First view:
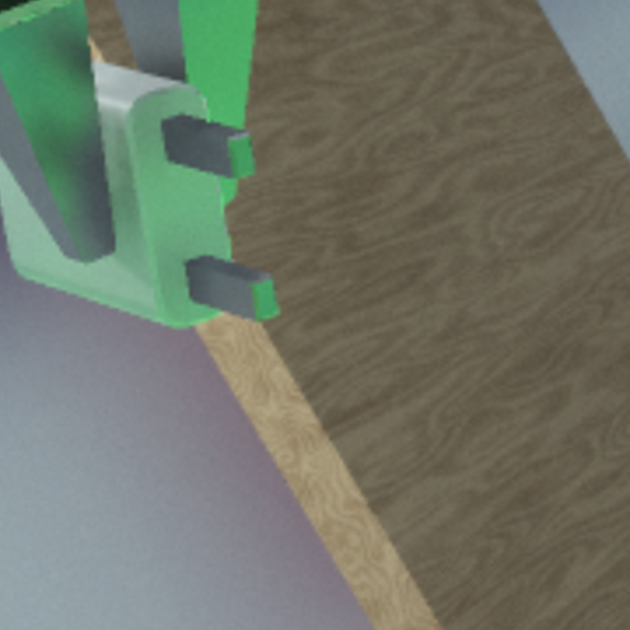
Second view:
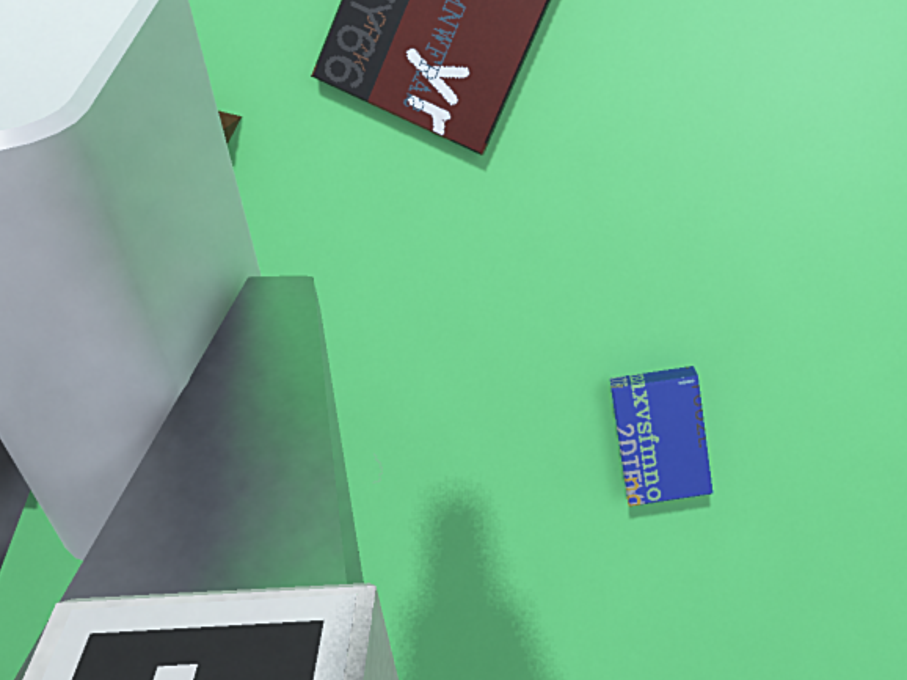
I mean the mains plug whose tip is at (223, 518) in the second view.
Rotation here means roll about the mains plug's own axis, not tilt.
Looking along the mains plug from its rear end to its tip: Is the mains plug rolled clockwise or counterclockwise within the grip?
counterclockwise

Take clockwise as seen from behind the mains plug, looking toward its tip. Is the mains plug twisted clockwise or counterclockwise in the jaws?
counterclockwise
